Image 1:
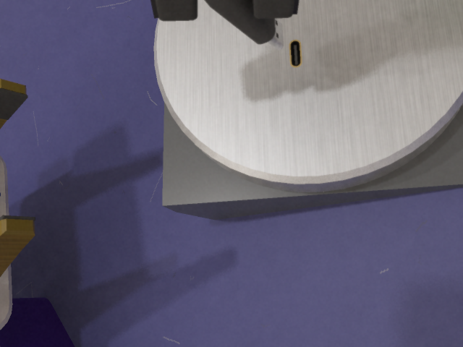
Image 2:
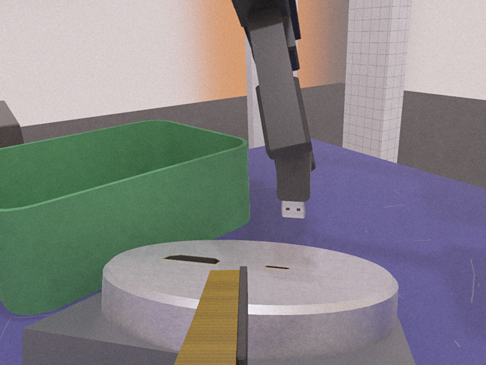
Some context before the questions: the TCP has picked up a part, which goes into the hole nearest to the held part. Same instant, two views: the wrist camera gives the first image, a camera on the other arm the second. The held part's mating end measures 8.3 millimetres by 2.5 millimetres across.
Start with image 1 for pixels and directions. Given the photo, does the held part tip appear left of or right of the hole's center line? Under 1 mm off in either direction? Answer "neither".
left

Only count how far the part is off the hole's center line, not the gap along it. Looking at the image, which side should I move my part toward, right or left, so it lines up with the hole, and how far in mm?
Right, 3.2 mm

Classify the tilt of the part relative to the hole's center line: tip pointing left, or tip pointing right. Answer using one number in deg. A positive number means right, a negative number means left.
22

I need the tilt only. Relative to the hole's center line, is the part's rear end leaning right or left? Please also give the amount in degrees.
left, 22°

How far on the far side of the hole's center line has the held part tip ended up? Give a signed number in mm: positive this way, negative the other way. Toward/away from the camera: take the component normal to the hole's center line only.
-4.7

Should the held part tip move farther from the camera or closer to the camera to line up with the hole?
farther
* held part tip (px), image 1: [279, 36]
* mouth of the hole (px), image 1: [295, 53]
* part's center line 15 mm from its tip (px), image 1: [247, 8]
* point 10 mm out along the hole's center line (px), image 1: [291, 35]
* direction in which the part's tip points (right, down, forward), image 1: [0.58, 0.19, 0.79]
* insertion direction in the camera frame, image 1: [0.24, 0.24, 0.94]
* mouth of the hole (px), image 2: [277, 267]
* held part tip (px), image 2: [293, 216]
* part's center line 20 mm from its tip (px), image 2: [293, 161]
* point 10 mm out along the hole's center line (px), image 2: [278, 239]
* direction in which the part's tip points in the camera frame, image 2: [0.05, 0.92, 0.38]
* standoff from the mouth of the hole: 18.8 mm
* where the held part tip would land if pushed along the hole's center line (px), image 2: [290, 270]
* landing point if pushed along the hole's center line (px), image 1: [288, 69]

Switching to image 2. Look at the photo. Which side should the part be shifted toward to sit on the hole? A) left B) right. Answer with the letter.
A

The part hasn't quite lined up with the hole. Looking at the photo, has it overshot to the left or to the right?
It has overshot to the right.
